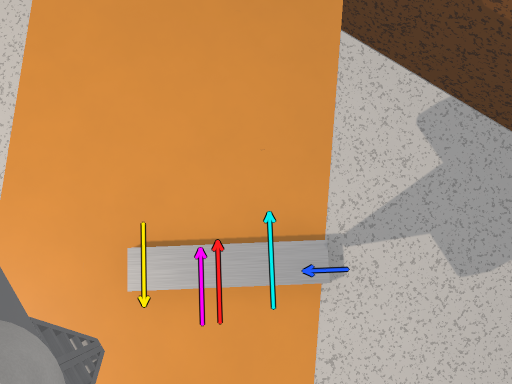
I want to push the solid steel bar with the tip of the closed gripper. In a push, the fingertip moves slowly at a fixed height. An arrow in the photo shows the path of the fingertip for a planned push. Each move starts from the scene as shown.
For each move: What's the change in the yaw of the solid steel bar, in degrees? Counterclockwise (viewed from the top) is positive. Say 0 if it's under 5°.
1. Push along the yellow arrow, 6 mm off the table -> 28
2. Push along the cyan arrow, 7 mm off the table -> 41
